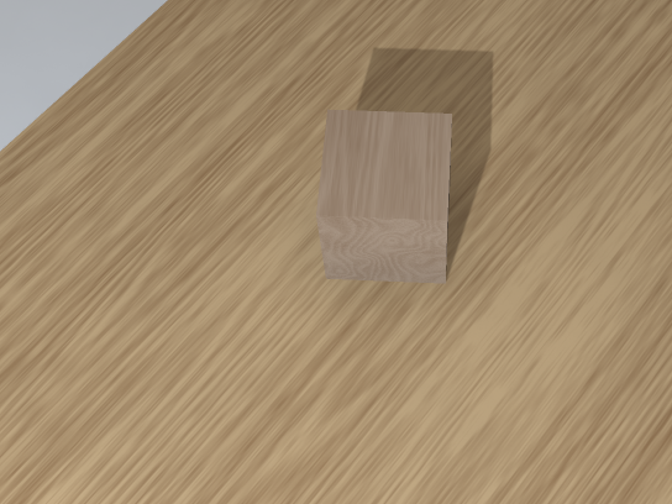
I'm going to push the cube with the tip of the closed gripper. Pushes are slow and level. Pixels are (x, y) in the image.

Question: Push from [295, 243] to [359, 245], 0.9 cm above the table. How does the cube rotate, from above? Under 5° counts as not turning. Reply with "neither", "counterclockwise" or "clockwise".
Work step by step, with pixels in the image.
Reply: In the image, it goes mostly right.
The center of mass is at [387, 198]. Projected to the push's height, it's at [388, 220].
The push's line passes below the center of mass.
Pushing right, below the center of mass, turns it counterclockwise.
Answer: counterclockwise
